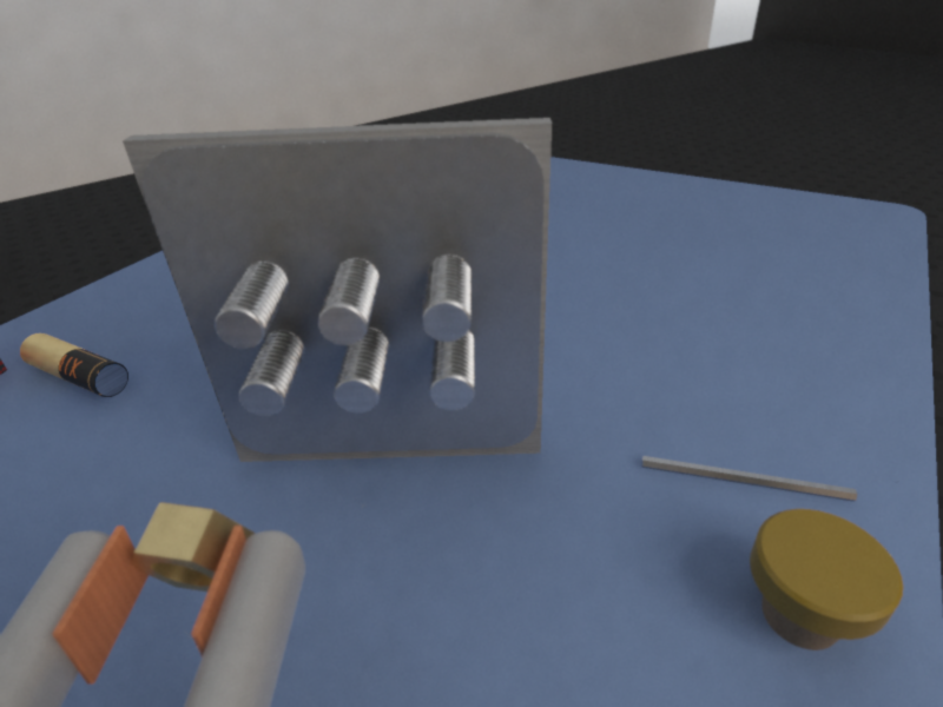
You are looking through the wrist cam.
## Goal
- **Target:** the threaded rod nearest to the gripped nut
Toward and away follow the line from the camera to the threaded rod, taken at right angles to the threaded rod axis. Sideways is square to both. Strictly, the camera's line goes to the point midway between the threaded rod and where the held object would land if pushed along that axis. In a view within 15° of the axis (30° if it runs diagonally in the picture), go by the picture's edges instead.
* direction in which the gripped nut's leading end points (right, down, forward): [0.14, -0.77, 0.62]
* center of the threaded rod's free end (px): [261, 400]
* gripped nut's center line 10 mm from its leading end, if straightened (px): [186, 567]
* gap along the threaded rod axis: 40.2 mm
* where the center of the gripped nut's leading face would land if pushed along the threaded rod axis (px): [260, 399]
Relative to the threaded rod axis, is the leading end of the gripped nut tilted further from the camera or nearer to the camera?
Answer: nearer
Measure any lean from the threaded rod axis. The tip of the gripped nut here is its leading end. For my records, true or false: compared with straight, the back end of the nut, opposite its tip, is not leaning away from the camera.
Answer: False
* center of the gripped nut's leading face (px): [204, 525]
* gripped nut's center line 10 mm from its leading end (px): [183, 573]
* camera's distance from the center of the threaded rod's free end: 16.7 cm
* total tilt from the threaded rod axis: 18 degrees
